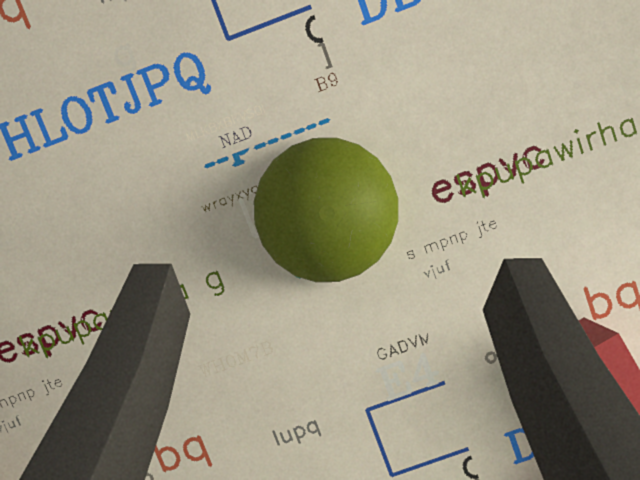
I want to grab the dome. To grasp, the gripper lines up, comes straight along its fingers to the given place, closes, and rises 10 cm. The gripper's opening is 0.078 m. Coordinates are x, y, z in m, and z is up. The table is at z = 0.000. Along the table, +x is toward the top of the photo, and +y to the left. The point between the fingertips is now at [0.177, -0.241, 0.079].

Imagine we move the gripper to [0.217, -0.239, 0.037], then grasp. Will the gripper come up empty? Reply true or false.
true

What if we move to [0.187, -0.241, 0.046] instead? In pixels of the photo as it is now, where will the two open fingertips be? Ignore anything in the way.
[212, 236] and [454, 233]

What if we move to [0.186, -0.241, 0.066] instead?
[194, 247] and [476, 243]

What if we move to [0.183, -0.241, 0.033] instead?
[221, 245] and [443, 241]

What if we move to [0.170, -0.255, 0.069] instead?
[246, 308] and [530, 304]

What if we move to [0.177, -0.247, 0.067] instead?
[218, 281] and [498, 277]

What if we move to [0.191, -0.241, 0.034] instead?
[220, 224] and [444, 221]

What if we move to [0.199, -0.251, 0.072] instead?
[226, 201] and [523, 197]
